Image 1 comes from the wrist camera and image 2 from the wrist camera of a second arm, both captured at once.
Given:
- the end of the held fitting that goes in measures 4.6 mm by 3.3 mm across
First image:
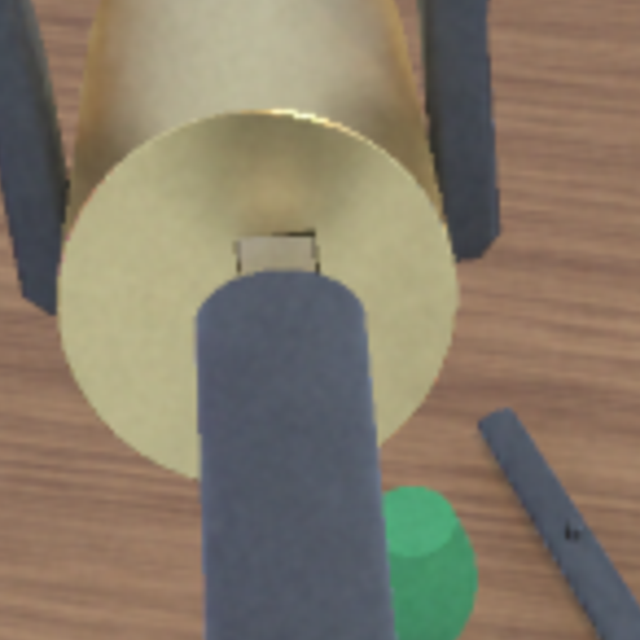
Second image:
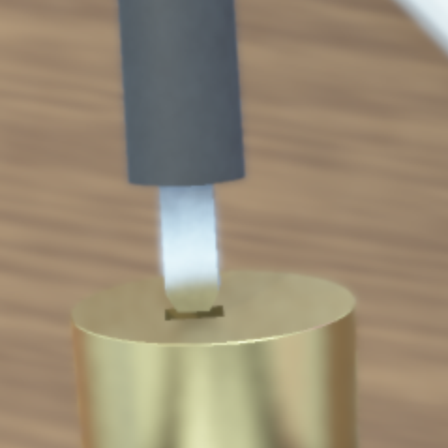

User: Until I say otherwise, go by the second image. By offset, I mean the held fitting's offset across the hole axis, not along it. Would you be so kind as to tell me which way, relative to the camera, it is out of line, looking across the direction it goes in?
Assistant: Toward the camera
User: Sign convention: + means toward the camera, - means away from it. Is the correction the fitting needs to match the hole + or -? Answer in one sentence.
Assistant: The correction is -.
